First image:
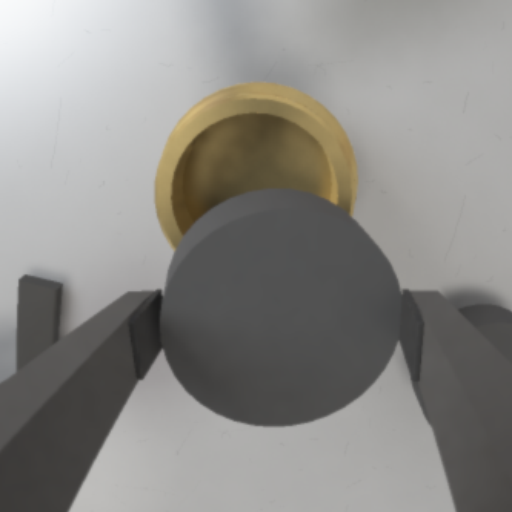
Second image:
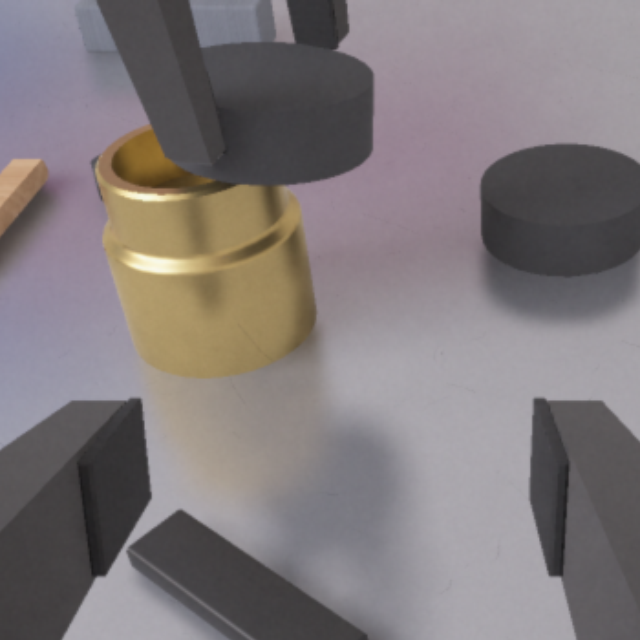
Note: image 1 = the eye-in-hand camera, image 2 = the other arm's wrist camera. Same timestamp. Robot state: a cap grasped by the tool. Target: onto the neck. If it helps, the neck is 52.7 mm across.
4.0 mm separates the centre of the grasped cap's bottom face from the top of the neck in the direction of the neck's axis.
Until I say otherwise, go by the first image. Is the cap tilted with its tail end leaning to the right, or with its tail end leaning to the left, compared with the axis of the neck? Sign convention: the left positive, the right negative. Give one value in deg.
-7
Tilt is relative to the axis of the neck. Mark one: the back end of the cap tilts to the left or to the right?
right
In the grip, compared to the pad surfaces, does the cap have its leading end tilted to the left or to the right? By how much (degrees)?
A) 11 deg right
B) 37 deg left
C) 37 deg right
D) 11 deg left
D
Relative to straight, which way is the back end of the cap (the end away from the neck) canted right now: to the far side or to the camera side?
Far side
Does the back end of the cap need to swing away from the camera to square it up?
No
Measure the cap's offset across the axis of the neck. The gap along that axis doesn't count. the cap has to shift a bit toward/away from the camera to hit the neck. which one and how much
toward, 24.8 mm
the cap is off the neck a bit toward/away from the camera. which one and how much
away, 24.8 mm
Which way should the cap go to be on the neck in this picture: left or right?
left
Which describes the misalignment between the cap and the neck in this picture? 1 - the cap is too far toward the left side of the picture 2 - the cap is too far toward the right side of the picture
2
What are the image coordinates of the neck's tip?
x=253, y=196
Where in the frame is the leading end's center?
x=275, y=294
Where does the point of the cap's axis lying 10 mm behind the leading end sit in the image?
x=279, y=311
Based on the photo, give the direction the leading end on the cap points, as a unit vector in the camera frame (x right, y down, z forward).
[-0.19, -0.44, 0.88]
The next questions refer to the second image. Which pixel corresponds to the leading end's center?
x=269, y=144
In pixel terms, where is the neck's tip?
x=186, y=152
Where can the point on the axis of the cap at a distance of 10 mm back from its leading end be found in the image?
x=268, y=108
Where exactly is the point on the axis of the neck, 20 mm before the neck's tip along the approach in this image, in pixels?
x=171, y=83
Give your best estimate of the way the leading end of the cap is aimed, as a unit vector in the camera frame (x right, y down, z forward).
[-0.04, 0.79, 0.61]
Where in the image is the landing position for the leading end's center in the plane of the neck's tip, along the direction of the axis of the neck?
x=271, y=157
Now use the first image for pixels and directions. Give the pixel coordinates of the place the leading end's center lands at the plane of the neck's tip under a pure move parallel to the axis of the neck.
x=275, y=289
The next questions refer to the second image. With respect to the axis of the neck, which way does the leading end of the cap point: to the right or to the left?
left
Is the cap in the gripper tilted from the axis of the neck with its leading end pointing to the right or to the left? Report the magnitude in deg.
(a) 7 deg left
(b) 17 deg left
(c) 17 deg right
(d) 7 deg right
a
